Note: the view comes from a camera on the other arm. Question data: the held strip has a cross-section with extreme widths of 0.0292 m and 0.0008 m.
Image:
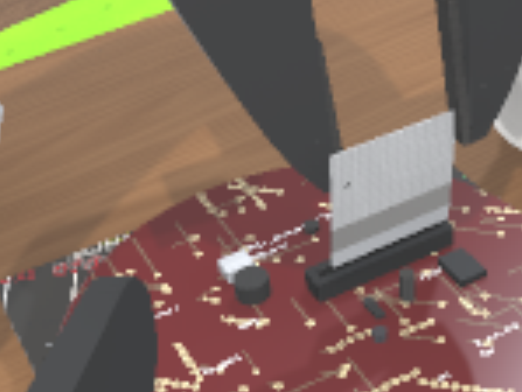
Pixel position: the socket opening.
[380, 247]
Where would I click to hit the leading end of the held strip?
[391, 241]
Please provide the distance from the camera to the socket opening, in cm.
22.1 cm
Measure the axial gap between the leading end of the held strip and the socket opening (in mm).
5
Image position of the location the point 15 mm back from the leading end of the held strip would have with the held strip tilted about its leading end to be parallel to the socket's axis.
[387, 183]
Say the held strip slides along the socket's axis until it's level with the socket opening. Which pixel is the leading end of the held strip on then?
[392, 260]
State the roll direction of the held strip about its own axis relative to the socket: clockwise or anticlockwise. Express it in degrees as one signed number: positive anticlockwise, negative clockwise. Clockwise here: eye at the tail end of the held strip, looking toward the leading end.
2.7
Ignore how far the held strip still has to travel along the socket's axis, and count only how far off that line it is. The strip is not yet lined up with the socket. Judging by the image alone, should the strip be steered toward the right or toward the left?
Toward the left
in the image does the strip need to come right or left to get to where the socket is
left
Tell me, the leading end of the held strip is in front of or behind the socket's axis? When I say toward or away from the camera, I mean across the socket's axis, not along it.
In front
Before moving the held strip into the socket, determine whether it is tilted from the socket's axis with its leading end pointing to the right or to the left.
Left
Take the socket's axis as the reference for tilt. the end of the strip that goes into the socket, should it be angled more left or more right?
right
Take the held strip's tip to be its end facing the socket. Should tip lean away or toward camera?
toward
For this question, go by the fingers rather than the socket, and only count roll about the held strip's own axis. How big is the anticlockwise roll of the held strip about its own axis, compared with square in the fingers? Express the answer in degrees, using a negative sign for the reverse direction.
9.3
